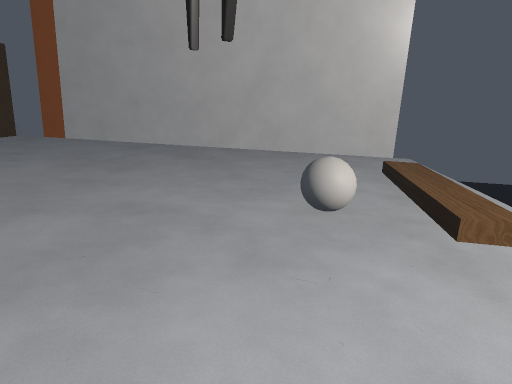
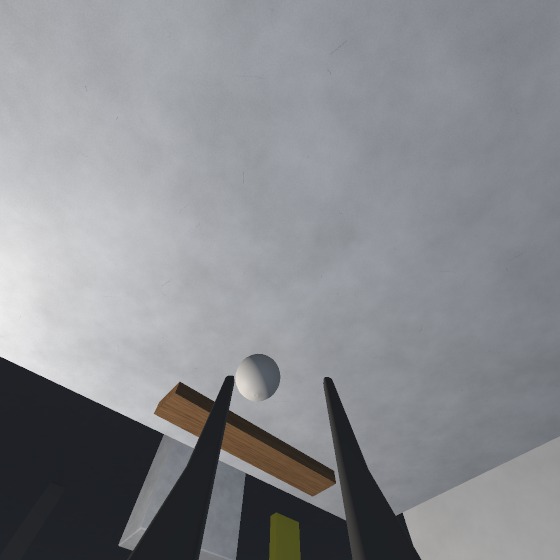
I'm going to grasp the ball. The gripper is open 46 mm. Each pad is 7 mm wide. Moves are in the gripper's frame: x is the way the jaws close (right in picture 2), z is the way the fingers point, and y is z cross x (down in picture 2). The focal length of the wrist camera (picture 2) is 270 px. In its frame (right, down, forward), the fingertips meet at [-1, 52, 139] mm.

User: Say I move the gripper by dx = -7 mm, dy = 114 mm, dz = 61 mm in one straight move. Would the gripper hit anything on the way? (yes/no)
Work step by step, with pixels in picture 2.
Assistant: Path of the gripper's tip: [278, 380] to [270, 419]
Height above the table: 115 mm to 54 mm
Nothing is in the way.
Answer: no

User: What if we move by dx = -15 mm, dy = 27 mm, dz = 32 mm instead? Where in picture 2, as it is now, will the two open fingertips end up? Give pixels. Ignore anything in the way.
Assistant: [221, 370] and [290, 372]

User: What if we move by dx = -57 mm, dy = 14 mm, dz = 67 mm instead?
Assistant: [174, 323] and [234, 324]
